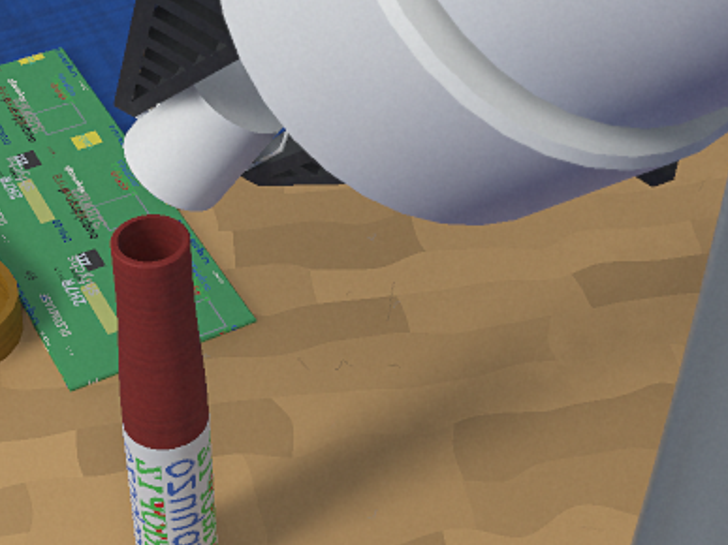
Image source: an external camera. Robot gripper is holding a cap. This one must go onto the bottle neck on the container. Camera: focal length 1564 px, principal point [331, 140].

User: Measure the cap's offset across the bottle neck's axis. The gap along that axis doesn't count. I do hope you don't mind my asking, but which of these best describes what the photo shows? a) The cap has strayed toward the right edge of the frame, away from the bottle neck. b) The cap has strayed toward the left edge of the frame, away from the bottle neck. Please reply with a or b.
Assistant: a

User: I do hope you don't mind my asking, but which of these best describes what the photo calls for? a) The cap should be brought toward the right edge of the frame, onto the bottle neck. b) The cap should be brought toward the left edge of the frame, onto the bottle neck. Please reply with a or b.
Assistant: b

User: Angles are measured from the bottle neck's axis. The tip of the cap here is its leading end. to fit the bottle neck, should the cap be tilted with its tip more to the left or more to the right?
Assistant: right

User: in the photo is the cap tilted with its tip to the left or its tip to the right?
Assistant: left

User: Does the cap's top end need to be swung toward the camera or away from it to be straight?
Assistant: The top end needs to be swung away from the camera.

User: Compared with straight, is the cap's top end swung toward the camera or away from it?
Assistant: The top end is swung toward the camera.

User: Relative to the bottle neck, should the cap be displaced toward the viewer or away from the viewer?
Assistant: Away from the viewer

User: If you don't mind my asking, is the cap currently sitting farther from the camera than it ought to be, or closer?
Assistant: closer

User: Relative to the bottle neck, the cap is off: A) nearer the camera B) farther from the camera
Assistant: A
